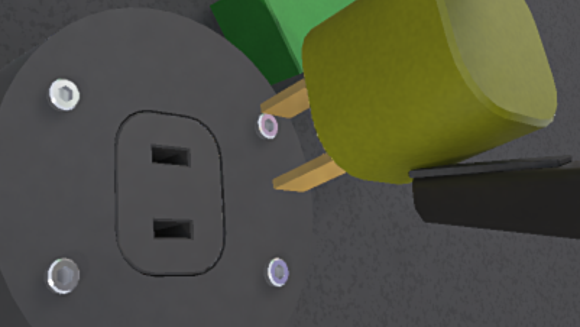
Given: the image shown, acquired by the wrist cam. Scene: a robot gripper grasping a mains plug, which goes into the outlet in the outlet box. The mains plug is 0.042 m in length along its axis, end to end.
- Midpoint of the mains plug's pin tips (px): (279, 148)
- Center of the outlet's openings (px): (172, 192)
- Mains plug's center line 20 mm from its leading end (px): (372, 100)
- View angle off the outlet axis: 37°
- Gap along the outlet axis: 21.1 mm
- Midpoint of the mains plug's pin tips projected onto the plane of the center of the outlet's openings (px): (199, 173)

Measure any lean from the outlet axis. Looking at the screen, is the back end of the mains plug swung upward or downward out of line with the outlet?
upward

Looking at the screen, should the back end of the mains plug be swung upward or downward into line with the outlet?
downward

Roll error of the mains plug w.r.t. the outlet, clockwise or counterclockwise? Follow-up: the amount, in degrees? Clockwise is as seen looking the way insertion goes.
1° clockwise

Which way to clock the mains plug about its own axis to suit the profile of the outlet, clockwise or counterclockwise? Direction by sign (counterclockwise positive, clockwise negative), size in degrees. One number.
1

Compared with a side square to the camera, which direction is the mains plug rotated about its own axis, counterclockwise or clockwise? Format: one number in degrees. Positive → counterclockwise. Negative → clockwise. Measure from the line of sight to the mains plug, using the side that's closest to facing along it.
-26

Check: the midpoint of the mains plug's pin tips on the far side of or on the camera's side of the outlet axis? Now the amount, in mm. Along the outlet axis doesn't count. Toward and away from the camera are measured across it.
6.9 mm to the far side

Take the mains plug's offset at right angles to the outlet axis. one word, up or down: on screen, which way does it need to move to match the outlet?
down

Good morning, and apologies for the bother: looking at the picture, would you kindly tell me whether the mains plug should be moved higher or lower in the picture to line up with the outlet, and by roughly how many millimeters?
Lower, by 1.9 mm

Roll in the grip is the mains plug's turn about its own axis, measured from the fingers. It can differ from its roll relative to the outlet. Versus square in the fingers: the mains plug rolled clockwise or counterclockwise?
Clockwise
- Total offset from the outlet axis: 7.2 mm
